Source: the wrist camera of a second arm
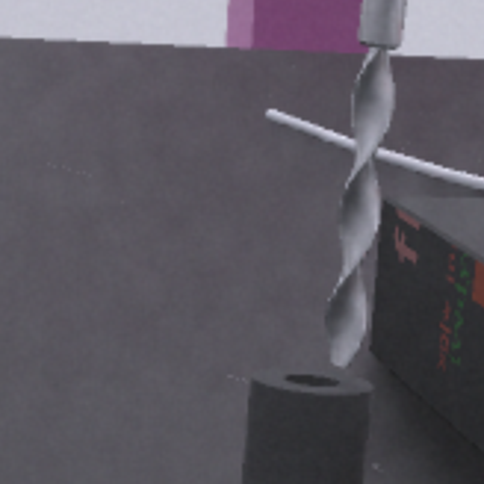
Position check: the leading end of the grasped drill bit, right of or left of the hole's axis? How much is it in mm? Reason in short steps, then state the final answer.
Leading end at x=340, y=362, hole at x=312, y=380
Gap along the axis ≈ 2.3 mm
Pushed straight in, it lands at x=338, y=381
Its miss has a component of 26.4 px right
Scale that way ≈ 8.52 px/mm
Offset = 26.4 / 8.52 = 3.1 mm
Answer: 3.1 mm right

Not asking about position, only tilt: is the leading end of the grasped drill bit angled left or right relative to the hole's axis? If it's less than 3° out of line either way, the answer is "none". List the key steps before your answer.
Leading end at x=340, y=362
30 mm back along its center line: x=372, y=100
If it were straight, that would be at x=367, y=99
The difference has a component of 4.9 px right
At about 8.91 px/mm, that's 4.9 / 8.91 = 0.5 mm
Its tail end leans asin(0.5 / 30) = 1° that way, so its leading end points left
Answer: none

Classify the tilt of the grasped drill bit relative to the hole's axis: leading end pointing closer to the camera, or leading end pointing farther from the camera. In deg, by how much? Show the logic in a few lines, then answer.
If it were straight, the grasped drill bit would be seen about 80° from end-on
It's seen about 77° from end-on
Its tail end leans 80 - 77 = 3° closer to the camera, so its leading end points farther from the camera
Answer: 3° farther

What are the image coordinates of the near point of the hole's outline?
x=311, y=386

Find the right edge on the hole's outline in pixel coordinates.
x=340, y=383

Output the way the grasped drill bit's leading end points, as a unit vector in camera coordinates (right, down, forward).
[-0.11, 0.93, 0.36]

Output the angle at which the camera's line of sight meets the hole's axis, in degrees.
79
